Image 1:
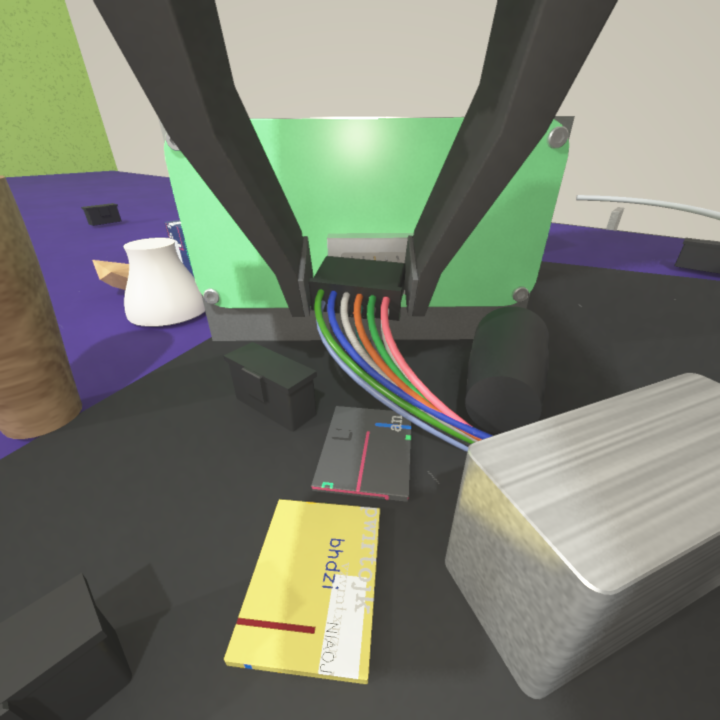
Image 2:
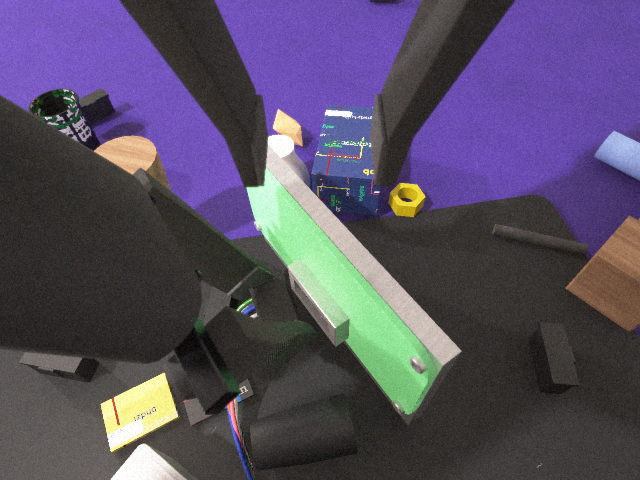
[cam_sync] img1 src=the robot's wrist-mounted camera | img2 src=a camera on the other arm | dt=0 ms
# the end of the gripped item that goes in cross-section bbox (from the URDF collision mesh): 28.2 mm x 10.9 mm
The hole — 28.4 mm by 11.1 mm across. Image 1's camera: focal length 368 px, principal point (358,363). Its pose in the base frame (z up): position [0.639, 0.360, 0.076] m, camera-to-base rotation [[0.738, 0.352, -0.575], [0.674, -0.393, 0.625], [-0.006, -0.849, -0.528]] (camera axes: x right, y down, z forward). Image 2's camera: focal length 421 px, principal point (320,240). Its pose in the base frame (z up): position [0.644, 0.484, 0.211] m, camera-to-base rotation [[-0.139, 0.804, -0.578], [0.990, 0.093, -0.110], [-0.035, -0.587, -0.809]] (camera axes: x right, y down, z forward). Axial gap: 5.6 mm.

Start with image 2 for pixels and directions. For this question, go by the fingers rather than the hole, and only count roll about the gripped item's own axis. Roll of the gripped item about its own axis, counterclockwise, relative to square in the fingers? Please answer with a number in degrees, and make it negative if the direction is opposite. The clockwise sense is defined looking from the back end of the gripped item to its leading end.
1.7
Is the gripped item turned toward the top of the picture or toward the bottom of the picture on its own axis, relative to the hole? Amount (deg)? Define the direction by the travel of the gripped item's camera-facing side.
0.0°
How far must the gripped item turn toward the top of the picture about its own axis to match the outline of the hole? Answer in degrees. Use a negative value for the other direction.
0.0
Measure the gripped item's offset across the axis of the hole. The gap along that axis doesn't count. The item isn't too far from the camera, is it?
Yes, it is.
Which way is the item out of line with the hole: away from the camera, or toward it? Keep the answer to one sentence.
It is out of line away from the camera.
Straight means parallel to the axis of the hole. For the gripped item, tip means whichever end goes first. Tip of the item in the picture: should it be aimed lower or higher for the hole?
higher
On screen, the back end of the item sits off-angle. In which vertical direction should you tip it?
Down
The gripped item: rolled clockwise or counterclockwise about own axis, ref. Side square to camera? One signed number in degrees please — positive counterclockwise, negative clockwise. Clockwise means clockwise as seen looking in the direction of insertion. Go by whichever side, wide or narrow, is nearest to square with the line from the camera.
26.1
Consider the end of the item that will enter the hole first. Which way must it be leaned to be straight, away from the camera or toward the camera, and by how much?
Away from the camera, 18.7°
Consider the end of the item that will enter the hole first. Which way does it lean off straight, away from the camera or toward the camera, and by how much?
Toward the camera, 18.7°
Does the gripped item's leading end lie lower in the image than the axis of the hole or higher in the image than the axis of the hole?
higher
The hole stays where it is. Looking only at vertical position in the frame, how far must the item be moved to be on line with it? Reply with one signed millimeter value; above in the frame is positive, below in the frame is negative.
-5 mm
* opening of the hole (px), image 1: (381,267)
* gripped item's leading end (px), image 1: (365,272)
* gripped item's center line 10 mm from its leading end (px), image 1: (358,289)
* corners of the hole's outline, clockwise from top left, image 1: (341,252), (421,251), (419,282), (342,282)
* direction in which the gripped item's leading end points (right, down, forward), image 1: [0.23, -0.70, 0.67]
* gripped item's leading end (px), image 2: (294,303)
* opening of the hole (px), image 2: (311,306)
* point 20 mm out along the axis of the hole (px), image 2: (274,329)
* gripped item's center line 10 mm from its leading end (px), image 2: (274,312)
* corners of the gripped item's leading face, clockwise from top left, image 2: (281,274), (288,283), (307,333), (300,326)
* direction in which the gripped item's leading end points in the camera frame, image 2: [0.90, -0.43, -0.02]
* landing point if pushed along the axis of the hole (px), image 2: (304,297)
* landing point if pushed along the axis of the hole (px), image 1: (364,267)
